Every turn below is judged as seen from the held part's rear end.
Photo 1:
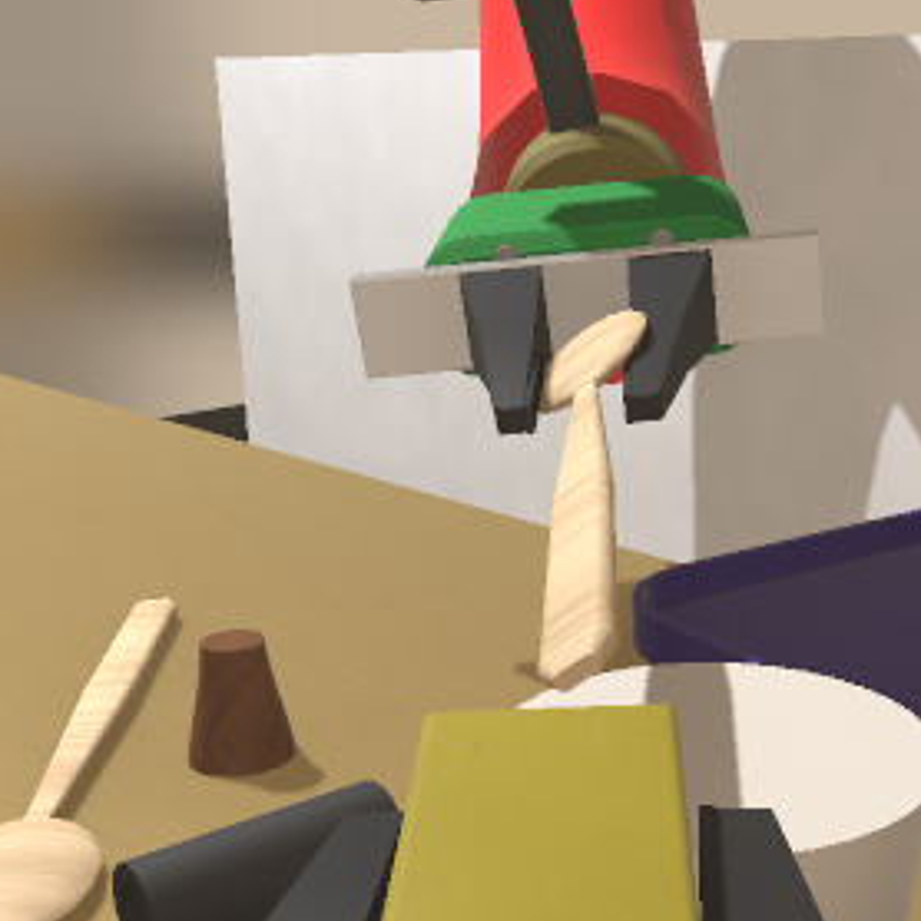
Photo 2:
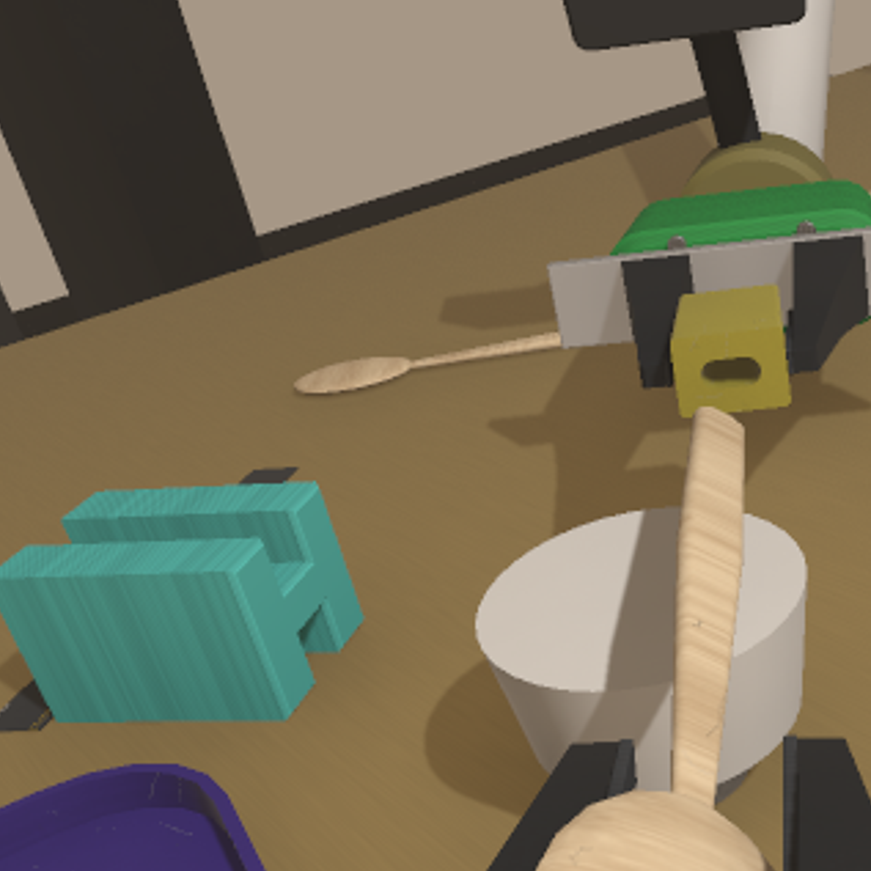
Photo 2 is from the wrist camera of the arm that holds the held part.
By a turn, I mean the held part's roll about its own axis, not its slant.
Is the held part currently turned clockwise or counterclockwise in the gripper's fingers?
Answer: Clockwise

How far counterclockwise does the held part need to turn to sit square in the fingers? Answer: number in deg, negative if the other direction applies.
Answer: +30.7
